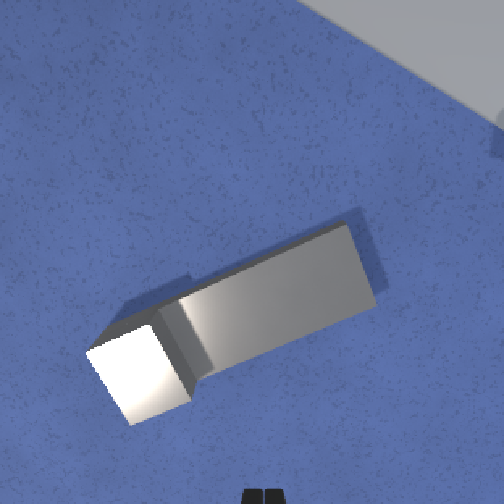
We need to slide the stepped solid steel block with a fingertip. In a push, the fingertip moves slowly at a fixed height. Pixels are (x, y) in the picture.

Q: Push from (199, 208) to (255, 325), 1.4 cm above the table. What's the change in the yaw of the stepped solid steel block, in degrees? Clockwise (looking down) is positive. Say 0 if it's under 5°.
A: 29

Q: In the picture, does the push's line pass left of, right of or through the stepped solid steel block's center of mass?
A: Right of it

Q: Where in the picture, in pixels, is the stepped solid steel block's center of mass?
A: (210, 330)

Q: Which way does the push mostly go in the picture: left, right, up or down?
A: down
